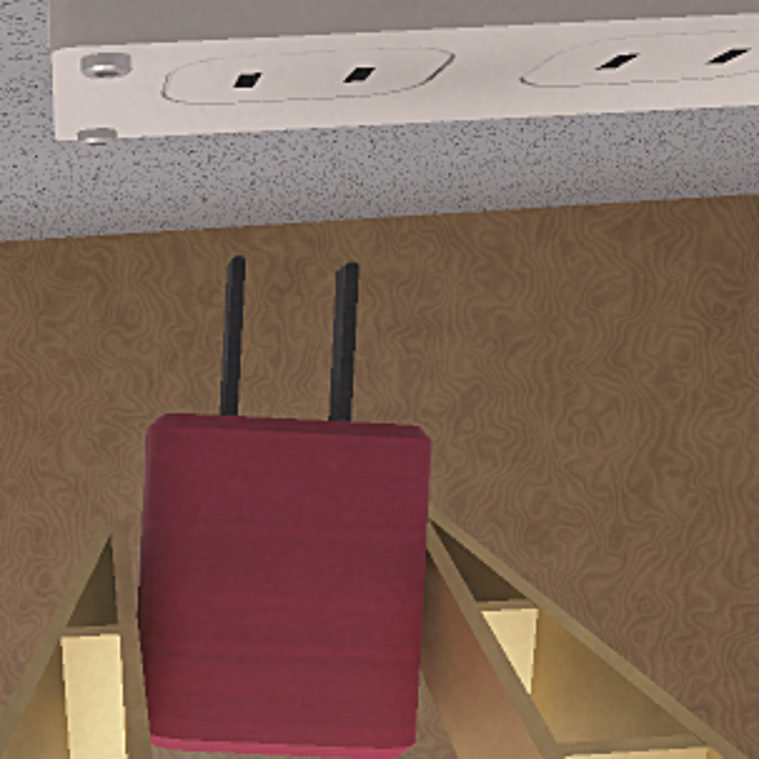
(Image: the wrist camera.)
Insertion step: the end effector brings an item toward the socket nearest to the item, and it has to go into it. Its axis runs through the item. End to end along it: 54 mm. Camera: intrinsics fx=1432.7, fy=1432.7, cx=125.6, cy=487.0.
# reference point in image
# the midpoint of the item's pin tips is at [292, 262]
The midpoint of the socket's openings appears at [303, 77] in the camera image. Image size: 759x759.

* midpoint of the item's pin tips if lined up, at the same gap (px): [312, 260]
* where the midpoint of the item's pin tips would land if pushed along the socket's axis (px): [283, 79]
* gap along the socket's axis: 20 mm
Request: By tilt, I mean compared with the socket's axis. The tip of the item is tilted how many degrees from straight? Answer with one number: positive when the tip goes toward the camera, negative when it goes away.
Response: -3°
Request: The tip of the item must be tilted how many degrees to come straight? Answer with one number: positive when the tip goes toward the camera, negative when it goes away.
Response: +3°
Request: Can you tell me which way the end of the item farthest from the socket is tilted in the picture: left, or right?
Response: Left
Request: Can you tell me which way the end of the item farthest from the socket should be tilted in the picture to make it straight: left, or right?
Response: Right
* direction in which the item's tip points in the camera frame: [0.05, -1.00, -0.02]
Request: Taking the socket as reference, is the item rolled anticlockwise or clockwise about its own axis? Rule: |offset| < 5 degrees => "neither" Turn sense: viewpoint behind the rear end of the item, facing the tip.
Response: neither
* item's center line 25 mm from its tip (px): [280, 482]
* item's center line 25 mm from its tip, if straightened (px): [303, 481]
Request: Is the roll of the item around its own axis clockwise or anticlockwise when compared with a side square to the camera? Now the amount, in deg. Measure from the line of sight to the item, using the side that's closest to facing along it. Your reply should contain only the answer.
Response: 8 degrees clockwise
